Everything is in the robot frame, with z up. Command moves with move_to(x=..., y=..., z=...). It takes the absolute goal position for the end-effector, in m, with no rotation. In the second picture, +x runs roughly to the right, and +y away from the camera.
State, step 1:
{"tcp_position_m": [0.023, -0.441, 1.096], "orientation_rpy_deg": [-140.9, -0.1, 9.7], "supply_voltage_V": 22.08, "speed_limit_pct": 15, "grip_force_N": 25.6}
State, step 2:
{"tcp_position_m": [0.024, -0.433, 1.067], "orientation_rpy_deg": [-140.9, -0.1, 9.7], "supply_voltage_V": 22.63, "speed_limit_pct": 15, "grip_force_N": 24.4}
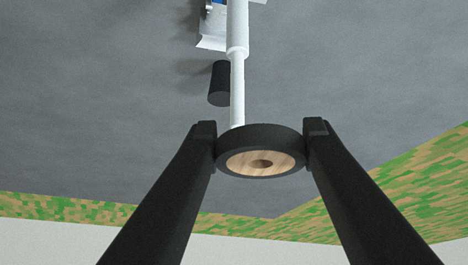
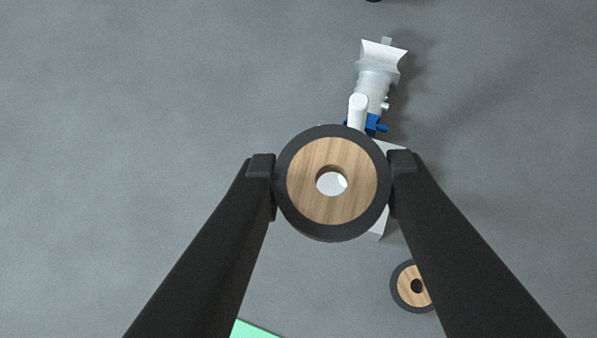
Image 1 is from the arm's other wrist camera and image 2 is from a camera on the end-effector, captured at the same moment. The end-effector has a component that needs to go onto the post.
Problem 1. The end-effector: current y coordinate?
-0.433 m
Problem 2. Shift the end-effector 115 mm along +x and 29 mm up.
move_to(x=0.139, y=-0.433, z=1.096)
